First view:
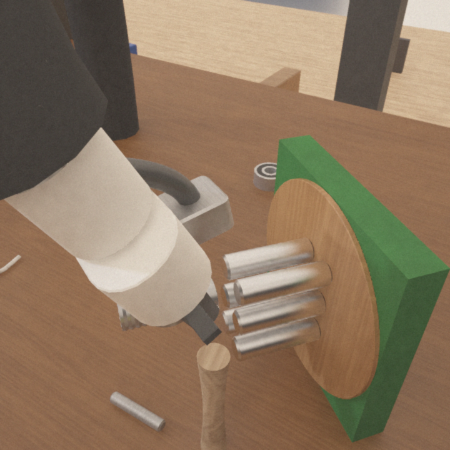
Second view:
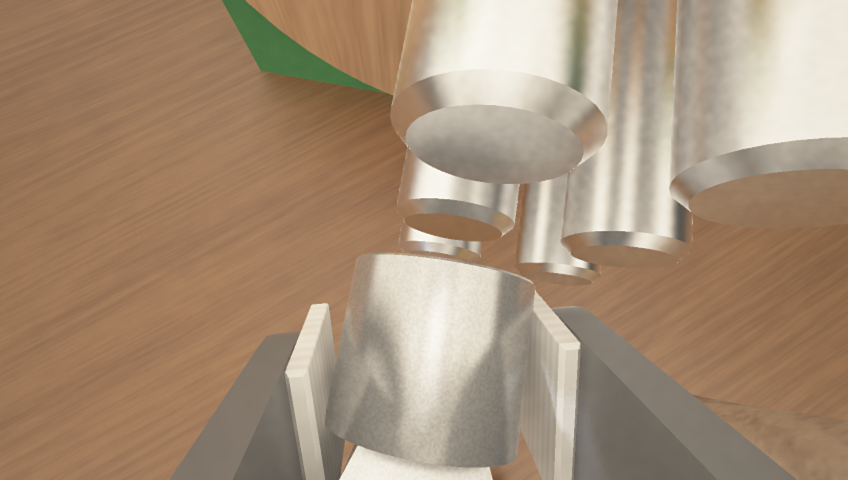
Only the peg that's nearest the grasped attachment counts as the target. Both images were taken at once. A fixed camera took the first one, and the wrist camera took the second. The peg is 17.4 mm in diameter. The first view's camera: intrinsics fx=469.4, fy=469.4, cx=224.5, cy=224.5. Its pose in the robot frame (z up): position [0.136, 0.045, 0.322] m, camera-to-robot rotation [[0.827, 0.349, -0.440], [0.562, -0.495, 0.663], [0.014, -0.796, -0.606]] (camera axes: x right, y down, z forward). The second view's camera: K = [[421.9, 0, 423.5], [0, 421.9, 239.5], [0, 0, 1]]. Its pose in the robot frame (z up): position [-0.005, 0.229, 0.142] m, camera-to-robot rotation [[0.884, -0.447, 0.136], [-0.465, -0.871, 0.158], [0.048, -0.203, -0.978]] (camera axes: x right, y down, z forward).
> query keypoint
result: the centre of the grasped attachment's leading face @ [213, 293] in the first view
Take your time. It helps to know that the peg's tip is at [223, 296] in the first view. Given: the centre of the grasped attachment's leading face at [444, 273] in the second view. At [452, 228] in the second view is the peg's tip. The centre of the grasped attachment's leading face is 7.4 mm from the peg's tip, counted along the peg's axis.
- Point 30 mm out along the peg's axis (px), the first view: [182, 306]
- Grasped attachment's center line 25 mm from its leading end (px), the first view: [178, 301]
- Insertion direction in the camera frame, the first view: [0.95, -0.18, 0.26]
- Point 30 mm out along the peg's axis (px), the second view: [418, 448]
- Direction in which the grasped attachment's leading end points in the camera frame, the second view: [0.16, -0.96, 0.21]
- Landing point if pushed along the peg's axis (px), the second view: [453, 219]
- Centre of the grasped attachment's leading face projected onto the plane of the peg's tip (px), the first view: [223, 291]
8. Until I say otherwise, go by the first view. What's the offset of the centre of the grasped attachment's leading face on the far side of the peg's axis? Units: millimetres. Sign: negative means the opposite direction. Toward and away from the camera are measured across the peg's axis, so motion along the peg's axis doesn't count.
-3.4
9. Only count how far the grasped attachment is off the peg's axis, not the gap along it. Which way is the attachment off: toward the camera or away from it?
Toward the camera, 3.4 mm.
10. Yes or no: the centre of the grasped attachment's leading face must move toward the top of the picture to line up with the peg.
No
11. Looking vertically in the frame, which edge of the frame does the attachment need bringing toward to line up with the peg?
The bottom edge
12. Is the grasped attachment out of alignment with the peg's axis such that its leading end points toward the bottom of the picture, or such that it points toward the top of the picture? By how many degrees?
0°
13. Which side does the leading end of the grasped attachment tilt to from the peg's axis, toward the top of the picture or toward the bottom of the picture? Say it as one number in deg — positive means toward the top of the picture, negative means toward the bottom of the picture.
0
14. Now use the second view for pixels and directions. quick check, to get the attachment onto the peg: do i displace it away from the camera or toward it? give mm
away from the camera, 5.2 mm
